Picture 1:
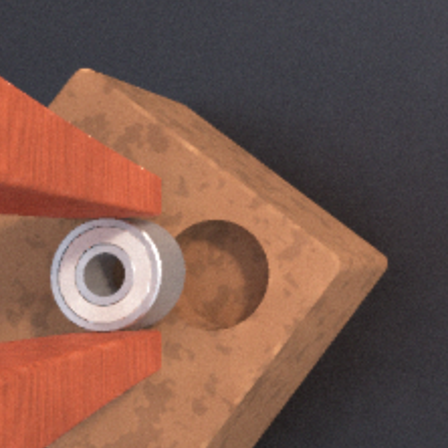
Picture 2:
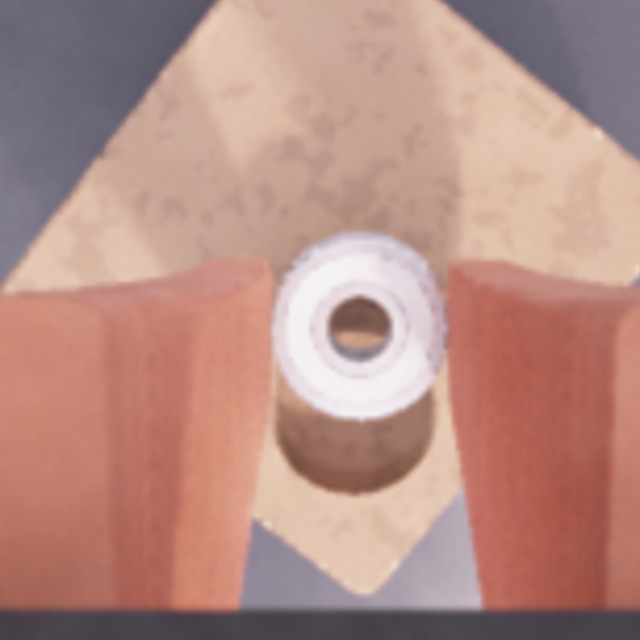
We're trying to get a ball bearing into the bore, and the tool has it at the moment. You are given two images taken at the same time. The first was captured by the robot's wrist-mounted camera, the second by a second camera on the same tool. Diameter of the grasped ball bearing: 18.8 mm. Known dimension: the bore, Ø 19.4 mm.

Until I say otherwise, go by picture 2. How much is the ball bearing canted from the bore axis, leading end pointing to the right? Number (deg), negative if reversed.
0
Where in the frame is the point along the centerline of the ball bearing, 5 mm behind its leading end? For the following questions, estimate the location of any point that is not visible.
(359, 325)
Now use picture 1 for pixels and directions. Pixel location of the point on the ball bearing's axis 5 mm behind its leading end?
(112, 274)
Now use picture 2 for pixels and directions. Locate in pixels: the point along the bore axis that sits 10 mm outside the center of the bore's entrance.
(353, 448)
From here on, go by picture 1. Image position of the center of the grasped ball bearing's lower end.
(132, 273)
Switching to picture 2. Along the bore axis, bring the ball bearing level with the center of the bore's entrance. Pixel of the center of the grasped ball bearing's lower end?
(359, 309)
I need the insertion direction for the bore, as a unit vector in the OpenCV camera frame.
[0.00, -0.10, 1.00]
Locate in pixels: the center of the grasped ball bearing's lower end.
(359, 316)
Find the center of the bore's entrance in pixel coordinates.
(353, 415)
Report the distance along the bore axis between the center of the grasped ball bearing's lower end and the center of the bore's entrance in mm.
3.3 mm
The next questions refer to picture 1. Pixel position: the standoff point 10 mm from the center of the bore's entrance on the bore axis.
(183, 276)
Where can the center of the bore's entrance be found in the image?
(214, 274)
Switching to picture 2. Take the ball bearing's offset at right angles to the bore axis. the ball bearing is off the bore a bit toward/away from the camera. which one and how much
toward, 12.4 mm
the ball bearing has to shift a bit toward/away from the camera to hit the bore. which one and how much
away, 12.4 mm
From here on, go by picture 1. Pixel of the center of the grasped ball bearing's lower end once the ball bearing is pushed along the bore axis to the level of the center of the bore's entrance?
(143, 273)
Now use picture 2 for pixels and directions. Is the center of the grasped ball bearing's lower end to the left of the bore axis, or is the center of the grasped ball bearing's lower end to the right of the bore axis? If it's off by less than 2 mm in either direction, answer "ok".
ok
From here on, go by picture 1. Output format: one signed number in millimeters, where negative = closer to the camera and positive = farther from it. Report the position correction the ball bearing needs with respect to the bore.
-12.4
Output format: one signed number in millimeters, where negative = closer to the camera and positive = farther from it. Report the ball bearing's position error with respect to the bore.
12.4
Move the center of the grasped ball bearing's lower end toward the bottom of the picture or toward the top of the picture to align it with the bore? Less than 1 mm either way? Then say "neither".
neither
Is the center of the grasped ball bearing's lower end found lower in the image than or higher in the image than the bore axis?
higher
